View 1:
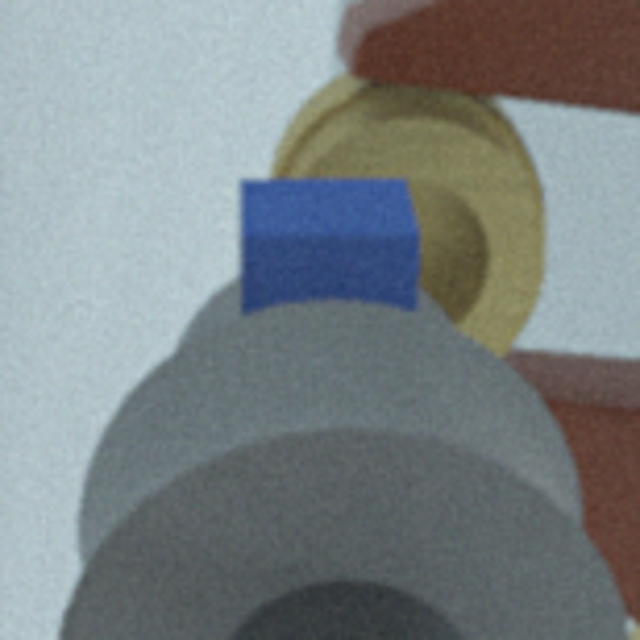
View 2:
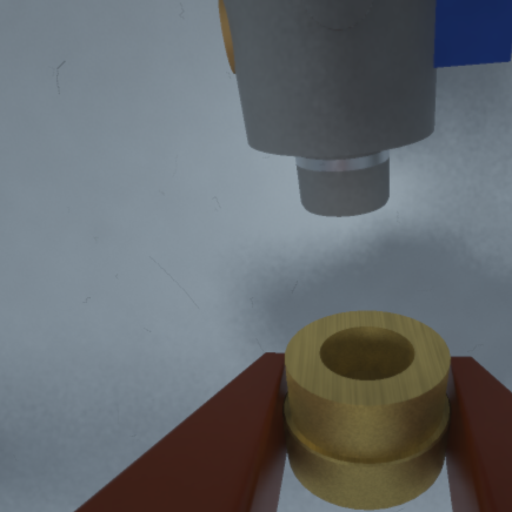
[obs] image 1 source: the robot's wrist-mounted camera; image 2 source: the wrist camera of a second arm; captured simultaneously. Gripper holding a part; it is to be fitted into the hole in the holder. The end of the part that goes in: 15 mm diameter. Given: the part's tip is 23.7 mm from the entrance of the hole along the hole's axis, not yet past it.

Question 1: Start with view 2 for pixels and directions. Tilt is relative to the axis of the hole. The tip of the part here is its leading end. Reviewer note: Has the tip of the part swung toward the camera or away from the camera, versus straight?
The tip has swung 2° away from the camera.

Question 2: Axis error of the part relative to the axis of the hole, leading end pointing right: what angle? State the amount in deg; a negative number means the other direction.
3

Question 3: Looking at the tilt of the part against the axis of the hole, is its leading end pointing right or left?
right

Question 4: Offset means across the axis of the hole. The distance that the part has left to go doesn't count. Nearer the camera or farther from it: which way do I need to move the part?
Nearer the camera.

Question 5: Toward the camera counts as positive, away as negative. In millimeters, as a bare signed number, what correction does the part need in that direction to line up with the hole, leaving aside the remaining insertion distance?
10.4

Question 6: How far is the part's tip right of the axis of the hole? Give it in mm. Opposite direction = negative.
-3.7

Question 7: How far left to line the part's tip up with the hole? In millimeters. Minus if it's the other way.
-3.7

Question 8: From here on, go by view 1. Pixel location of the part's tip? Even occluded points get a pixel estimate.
(316, 361)

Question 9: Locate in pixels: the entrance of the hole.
(412, 262)

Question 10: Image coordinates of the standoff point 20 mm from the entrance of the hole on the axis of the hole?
(423, 322)

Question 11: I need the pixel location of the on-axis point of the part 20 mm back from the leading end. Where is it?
(324, 450)

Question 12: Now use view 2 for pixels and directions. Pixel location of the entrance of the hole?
(367, 351)

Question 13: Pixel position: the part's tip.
(345, 201)

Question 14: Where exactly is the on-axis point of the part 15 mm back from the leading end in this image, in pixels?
(338, 102)

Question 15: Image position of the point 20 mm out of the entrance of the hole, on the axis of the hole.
(368, 245)

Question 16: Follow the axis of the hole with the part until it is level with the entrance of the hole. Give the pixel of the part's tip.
(347, 321)

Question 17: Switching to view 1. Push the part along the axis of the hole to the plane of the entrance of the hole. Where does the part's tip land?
(314, 287)
